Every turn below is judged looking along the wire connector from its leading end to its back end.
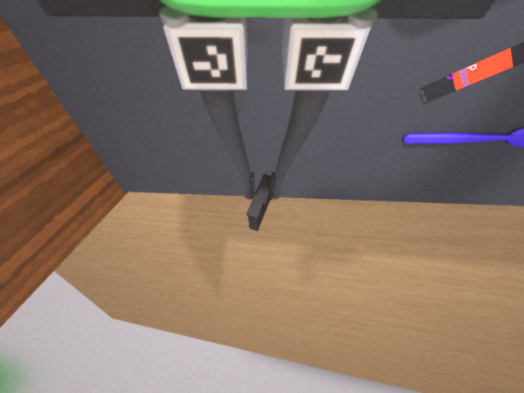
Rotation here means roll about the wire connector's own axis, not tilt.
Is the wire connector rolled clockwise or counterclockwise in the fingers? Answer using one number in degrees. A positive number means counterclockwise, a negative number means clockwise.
21

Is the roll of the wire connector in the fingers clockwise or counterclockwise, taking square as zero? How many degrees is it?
21° counterclockwise
